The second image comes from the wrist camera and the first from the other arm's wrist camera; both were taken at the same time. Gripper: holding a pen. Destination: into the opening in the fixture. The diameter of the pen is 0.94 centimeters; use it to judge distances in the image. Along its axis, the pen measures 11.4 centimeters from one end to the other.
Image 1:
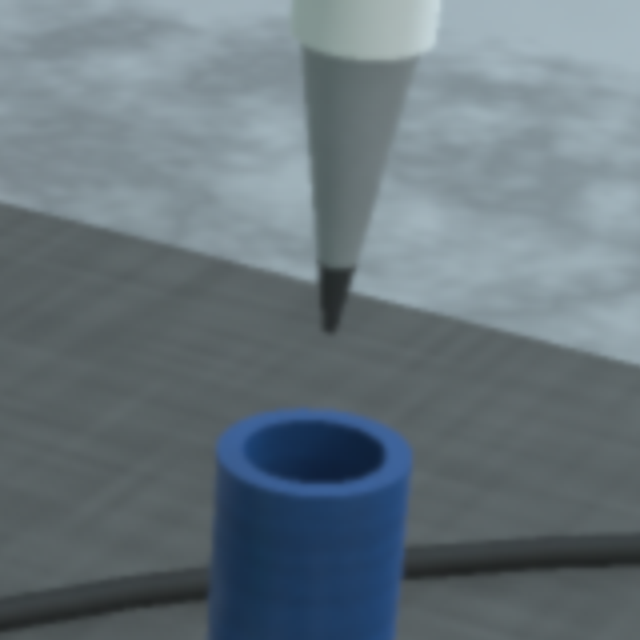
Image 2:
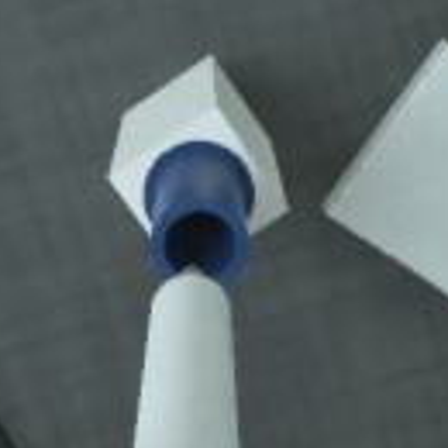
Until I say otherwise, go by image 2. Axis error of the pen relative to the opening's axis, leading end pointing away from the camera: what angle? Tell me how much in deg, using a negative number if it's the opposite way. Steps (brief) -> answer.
If it were straight, the pen would be seen about 17° from end-on
It's seen about 16° from end-on
Its rear end leans 17 - 16 = 1° toward the camera, so its leading end points away from the camera
Answer: 1

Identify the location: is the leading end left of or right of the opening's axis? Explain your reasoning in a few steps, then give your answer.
Leading end at [192, 267], opening at [199, 245]
Gap along the axis ≈ 8.4 mm
Pushed straight in, it lands at [192, 248]
Its miss has a component of 7.6 px left
Scale that way ≈ 7.22 px/mm
Offset = 7.6 / 7.22 = 1.1 mm
Answer: Left

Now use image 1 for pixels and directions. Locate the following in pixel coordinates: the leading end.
[329, 330]

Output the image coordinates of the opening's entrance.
[314, 451]

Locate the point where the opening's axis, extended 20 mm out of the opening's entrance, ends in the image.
[335, 168]

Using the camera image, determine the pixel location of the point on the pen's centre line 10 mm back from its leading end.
[345, 188]

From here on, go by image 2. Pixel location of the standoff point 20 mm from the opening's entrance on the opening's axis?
[200, 291]

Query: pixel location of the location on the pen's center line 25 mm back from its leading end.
[190, 325]

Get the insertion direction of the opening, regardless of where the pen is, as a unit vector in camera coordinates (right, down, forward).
[0.02, -0.26, 0.97]

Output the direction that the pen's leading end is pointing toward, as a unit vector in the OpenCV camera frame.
[0.03, -0.22, 0.97]

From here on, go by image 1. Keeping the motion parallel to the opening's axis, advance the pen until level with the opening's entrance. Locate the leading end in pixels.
[320, 445]

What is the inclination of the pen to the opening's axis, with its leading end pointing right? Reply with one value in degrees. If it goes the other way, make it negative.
-2

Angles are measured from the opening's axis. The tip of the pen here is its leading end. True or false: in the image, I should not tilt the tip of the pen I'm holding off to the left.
True
